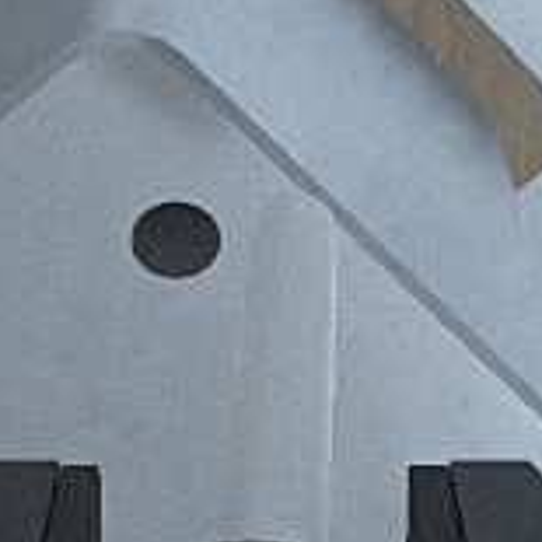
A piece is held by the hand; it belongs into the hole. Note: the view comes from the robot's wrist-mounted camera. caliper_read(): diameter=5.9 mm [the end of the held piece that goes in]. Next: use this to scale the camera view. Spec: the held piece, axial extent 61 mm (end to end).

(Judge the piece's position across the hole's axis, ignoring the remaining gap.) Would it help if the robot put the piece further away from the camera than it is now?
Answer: Yes

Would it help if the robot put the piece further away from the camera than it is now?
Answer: Yes

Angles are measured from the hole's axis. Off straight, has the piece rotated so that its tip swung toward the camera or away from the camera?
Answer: Away from the camera

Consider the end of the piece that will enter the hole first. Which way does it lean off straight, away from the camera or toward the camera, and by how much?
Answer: Away from the camera, 10°

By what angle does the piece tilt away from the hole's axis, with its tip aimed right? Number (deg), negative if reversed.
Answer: +4

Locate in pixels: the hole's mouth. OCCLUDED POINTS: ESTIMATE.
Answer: (175, 240)

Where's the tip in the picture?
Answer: (295, 230)

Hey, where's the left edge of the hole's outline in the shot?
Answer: (130, 241)

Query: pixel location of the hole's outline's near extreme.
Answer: (174, 201)

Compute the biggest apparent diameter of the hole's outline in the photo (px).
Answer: 91 px

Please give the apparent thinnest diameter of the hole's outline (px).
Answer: 77 px

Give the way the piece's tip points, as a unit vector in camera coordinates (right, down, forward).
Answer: [0.05, -0.21, 0.98]

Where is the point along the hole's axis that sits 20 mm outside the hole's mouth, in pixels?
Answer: (169, 414)

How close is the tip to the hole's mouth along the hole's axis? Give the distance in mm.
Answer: 7.1 mm

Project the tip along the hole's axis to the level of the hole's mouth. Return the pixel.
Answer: (291, 176)
